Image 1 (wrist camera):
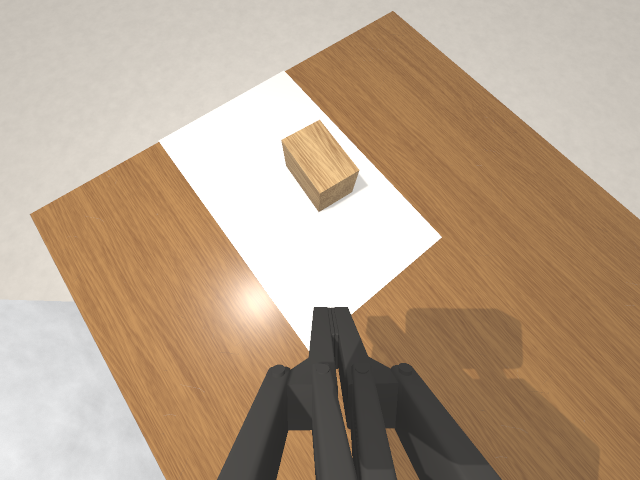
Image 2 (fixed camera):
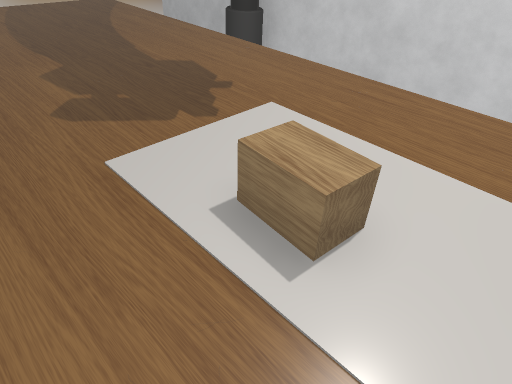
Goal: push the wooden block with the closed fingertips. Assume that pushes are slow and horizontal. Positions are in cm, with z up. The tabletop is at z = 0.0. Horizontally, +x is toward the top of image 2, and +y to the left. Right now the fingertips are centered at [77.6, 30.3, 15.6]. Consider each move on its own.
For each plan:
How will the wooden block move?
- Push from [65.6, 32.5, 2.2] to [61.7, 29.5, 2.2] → It slides along with almost no turn.
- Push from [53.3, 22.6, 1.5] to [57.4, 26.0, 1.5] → It slides along with almost no turn.
